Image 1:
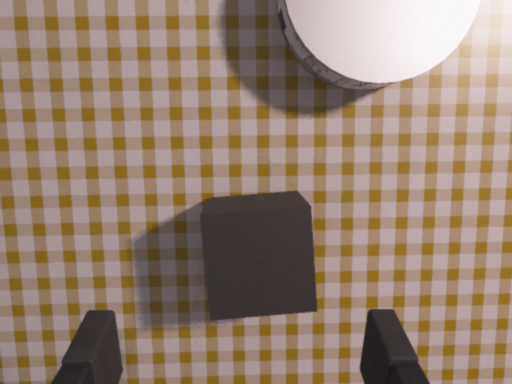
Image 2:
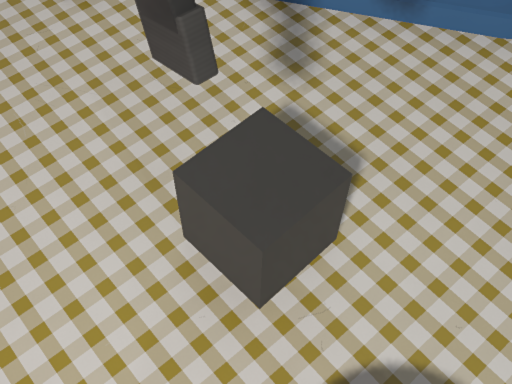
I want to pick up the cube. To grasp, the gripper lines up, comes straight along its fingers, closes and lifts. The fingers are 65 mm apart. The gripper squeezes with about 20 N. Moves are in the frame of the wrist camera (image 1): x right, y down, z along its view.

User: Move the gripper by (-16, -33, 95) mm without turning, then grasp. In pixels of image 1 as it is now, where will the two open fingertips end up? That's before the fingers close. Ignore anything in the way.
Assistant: (148, 205) and (281, 206)

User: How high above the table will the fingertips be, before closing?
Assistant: 18 mm

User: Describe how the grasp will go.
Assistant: A finger hits the cube on the way in.

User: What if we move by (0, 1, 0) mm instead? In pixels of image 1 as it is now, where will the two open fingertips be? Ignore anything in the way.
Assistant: (118, 344) and (361, 342)

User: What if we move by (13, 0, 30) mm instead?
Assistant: (187, 309) and (380, 308)
